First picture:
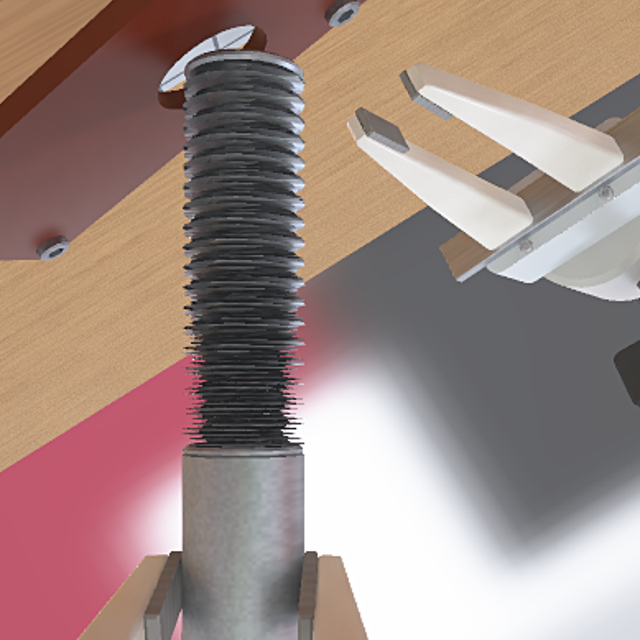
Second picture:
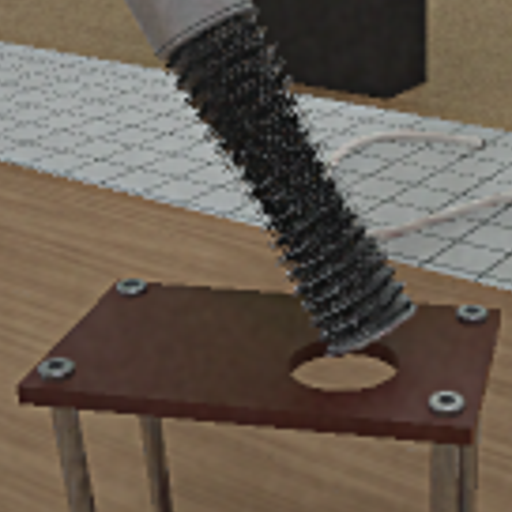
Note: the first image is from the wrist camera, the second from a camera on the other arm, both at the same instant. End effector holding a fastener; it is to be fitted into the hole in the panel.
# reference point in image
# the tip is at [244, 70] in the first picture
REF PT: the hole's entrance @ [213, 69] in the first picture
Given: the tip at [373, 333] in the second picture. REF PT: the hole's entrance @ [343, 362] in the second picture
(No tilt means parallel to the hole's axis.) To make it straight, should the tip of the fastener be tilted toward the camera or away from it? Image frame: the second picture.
The tip should be tilted 18° away from the camera.
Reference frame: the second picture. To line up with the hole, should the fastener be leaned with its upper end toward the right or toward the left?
Its upper end should be leaned toward the right.
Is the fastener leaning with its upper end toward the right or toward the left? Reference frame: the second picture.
Its upper end is leaning toward the left.
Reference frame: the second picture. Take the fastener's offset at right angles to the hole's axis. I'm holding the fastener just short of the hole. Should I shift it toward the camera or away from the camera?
I should shift it toward the camera.
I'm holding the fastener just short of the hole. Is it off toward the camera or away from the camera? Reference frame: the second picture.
It's off away from the camera.
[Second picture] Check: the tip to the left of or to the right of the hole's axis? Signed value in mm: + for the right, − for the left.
5.8
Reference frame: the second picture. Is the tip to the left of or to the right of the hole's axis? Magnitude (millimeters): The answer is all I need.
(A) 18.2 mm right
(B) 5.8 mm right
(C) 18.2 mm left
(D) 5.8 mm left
B
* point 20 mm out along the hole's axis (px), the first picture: [276, 169]
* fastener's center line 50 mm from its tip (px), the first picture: [243, 380]
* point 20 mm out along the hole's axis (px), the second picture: [340, 265]
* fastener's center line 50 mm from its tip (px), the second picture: [238, 91]
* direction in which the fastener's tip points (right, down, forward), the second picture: [0.47, 0.85, 0.24]
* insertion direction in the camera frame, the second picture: [-0.01, 0.85, 0.52]
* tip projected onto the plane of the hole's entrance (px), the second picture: [374, 357]
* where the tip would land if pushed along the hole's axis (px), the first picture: [228, 45]
